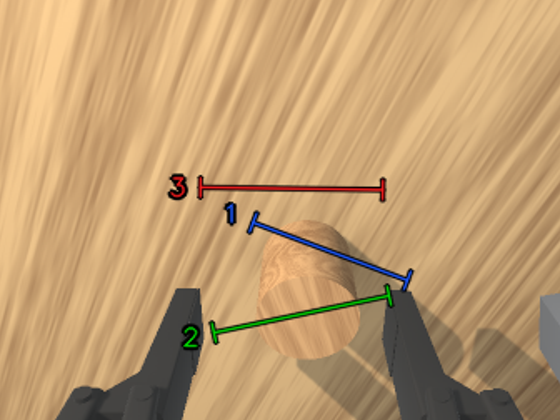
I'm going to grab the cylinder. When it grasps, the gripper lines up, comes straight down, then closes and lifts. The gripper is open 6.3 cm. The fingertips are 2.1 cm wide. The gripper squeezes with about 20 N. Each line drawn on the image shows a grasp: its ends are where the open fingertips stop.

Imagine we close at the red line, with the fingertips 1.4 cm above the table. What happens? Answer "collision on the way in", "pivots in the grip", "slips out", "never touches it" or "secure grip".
never touches it
